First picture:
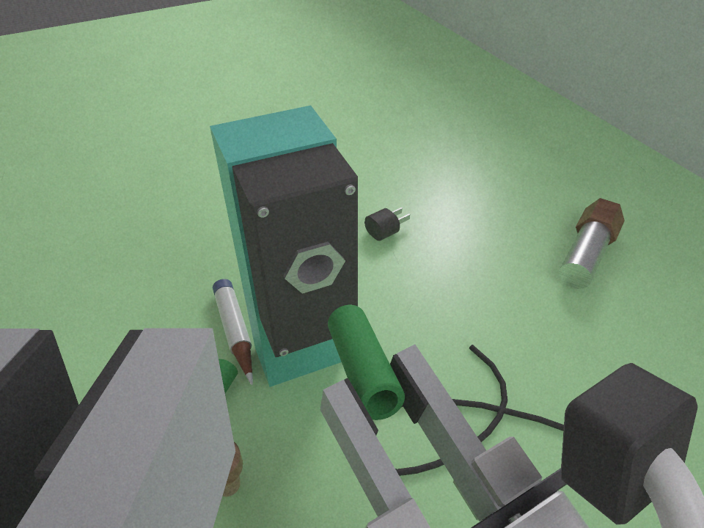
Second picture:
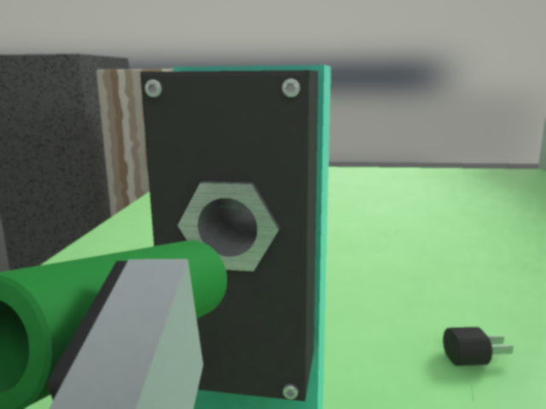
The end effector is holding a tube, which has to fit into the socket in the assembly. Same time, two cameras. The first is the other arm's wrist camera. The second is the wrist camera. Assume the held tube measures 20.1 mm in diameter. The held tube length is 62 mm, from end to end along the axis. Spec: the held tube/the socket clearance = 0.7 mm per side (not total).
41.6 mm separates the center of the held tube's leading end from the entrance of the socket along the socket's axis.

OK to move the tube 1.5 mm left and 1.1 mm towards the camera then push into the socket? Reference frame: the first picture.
Not yet. Swing the tube's tail end 3.0 degrees right and 15.9 degrees away from the camera, pivoting on its tip. Then make that move, and push it straight in.

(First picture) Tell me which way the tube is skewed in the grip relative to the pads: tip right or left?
Right
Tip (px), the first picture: (346, 321)
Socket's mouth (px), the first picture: (315, 269)
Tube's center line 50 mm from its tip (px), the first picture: (374, 384)
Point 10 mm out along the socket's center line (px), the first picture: (321, 281)
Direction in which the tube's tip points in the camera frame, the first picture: [-0.25, -0.47, 0.85]
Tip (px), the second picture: (192, 278)
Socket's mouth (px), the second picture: (227, 227)
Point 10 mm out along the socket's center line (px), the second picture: (219, 237)
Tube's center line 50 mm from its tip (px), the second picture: (52, 324)
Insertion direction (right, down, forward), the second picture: [0.17, -0.26, 0.95]
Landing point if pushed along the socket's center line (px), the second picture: (232, 229)
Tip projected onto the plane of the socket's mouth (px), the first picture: (318, 269)
